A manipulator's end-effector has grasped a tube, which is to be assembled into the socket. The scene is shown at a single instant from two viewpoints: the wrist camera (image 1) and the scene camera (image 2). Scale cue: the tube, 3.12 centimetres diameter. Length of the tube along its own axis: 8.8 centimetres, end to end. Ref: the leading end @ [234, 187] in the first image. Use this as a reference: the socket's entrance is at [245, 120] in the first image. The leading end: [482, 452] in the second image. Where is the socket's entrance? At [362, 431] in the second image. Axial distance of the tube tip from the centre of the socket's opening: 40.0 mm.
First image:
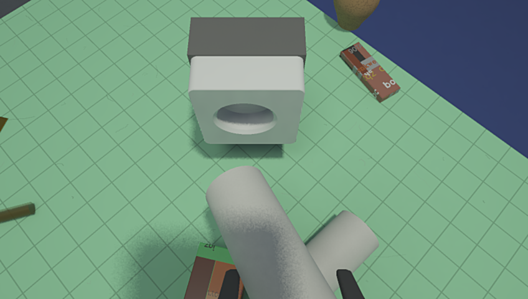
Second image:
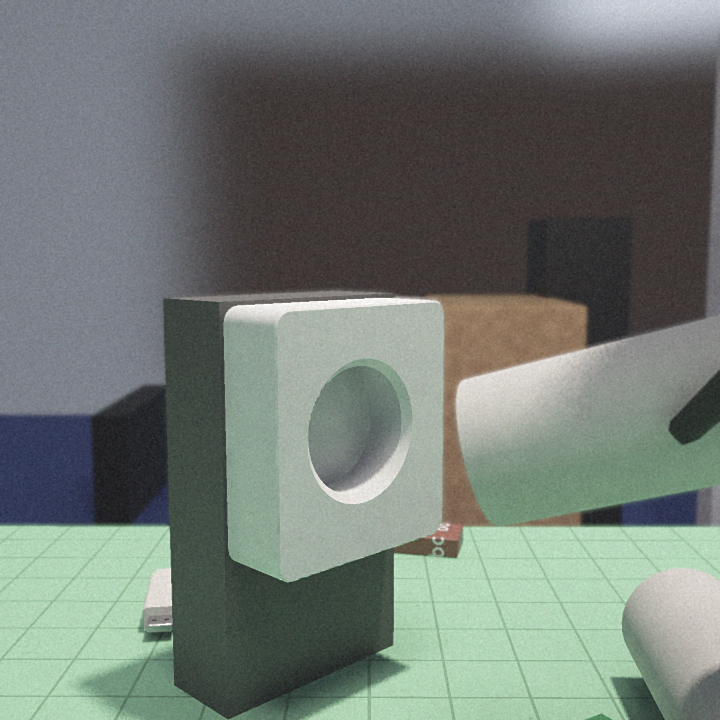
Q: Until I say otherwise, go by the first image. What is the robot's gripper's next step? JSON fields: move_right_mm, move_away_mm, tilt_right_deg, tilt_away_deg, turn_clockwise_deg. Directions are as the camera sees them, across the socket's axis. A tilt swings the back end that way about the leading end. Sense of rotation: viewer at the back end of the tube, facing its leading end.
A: {"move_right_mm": 4.4, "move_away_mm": 1.7, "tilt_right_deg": -24, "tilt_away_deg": 20, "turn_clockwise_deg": 0}
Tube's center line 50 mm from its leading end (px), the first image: [279, 273]
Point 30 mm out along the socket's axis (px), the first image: [243, 170]
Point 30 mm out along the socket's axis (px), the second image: [458, 450]
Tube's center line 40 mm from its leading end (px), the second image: [679, 408]
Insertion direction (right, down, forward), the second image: [-0.70, -0.09, 0.71]
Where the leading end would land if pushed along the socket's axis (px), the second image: [350, 425]
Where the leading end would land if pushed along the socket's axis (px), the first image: [237, 118]

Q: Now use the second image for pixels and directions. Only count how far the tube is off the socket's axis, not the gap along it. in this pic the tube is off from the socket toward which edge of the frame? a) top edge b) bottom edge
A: a

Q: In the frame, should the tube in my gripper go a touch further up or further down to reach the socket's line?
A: down

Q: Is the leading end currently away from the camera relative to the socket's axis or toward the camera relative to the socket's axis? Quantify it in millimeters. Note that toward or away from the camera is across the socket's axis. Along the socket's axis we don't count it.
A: Toward, 4.7 mm
